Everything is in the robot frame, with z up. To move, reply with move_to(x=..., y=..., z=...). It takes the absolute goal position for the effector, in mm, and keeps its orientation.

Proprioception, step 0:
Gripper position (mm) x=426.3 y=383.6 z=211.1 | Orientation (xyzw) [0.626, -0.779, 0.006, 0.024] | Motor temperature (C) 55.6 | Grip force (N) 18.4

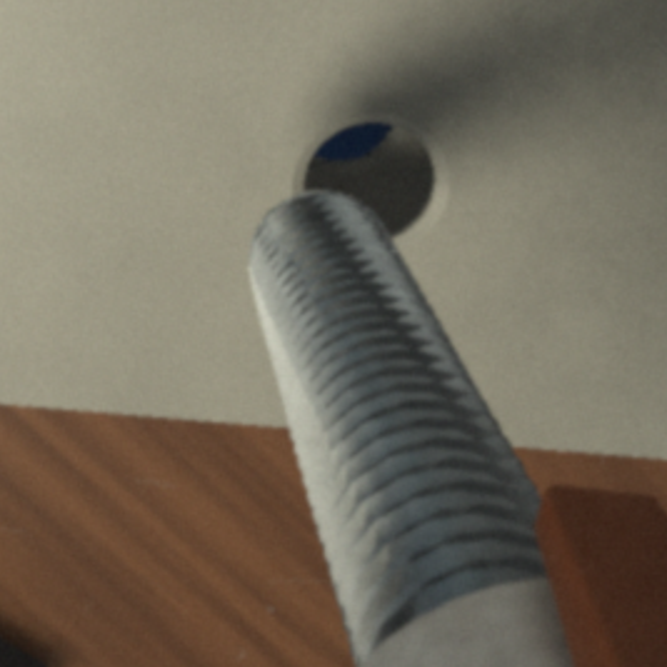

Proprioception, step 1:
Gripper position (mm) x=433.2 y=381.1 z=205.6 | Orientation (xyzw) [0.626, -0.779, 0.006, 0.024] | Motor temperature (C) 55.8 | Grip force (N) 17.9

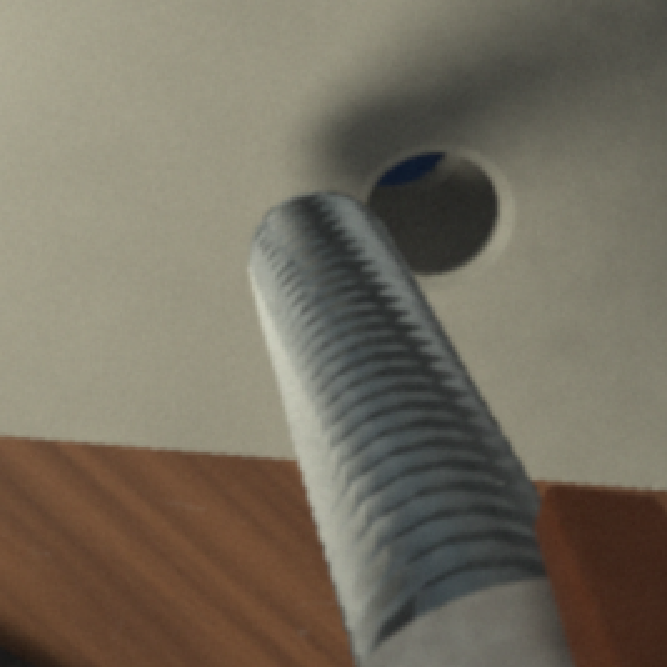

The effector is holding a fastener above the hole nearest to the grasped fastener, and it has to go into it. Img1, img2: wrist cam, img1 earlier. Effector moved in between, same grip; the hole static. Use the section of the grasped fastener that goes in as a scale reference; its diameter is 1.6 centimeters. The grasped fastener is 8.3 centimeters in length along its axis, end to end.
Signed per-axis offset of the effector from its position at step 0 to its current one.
x=6.9 y=-2.5 z=-5.5

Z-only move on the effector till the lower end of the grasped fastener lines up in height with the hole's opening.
move_to(x=433.2, y=381.1, z=187.5)
